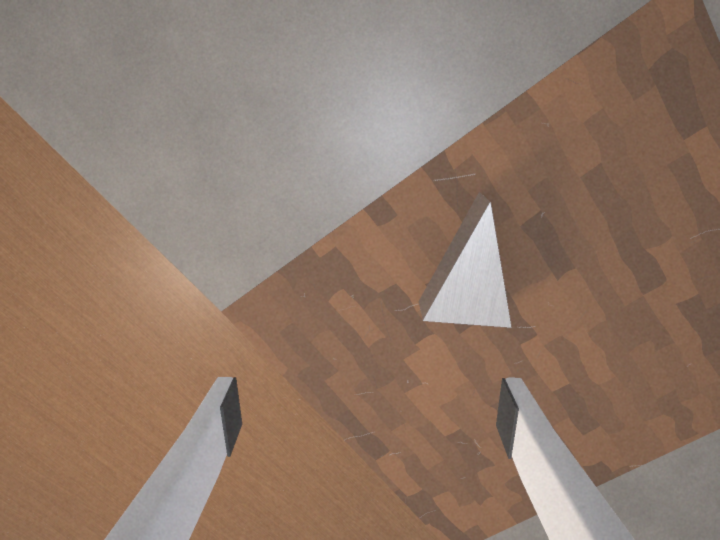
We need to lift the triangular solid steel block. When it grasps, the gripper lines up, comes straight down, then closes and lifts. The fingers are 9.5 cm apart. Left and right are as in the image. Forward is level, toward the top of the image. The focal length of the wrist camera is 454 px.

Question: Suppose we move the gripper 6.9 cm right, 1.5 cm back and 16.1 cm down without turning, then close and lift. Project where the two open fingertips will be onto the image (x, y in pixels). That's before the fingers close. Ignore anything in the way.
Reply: (398, 272) and (533, 272)

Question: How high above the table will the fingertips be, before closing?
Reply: 1.6 cm

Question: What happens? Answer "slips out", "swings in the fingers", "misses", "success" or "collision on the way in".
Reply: success

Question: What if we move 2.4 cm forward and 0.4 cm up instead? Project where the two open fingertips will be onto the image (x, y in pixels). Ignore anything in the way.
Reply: (229, 349) and (510, 350)

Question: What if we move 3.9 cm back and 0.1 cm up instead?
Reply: (248, 482) and (488, 484)
